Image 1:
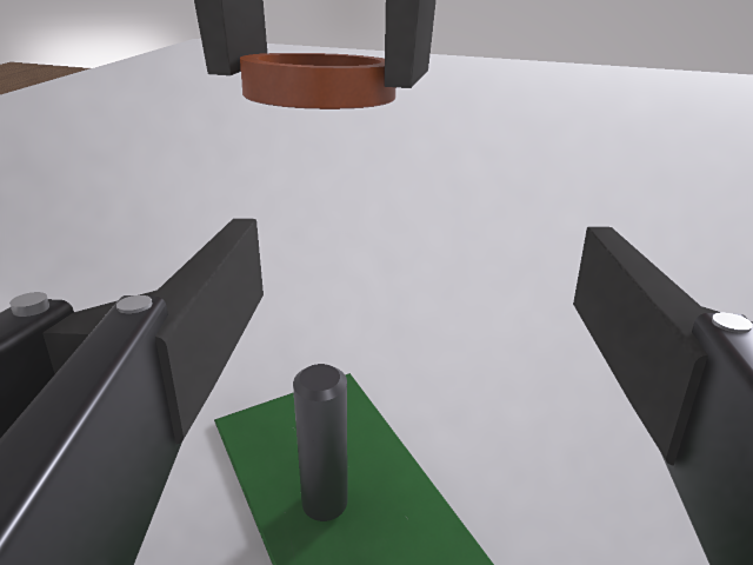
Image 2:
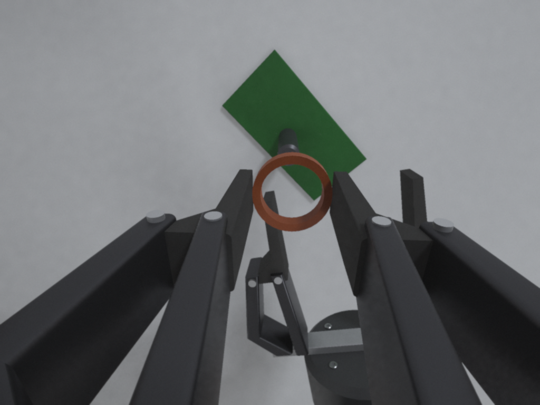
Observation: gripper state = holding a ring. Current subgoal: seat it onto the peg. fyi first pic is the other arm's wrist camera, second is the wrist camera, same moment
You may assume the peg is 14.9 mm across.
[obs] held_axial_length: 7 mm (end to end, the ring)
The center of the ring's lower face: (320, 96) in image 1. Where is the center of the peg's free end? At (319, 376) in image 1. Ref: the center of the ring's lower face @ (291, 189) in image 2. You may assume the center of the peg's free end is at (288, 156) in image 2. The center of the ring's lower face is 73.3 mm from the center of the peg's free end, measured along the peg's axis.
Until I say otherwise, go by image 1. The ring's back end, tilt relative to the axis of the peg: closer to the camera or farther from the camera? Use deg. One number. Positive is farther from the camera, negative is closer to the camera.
5

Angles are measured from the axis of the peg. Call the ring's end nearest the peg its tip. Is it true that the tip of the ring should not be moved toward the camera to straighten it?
Yes

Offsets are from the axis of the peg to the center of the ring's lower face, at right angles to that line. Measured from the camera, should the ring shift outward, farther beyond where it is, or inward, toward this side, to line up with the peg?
Inward

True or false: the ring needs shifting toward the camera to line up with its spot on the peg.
True

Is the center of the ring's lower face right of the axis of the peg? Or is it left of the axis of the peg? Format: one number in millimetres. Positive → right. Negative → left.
2.4
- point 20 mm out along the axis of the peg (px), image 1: (317, 317)
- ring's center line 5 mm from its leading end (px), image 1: (319, 71)
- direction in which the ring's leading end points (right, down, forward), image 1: [-0.04, 0.89, 0.45]
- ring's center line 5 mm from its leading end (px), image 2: (291, 193)
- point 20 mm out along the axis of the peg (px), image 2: (289, 165)
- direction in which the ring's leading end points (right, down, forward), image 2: [0.05, -0.35, 0.94]
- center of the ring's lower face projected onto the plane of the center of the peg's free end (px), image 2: (288, 145)
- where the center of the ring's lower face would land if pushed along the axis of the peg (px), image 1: (327, 360)

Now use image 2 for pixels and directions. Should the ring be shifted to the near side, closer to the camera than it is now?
No

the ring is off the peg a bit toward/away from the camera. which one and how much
toward, 7.0 mm
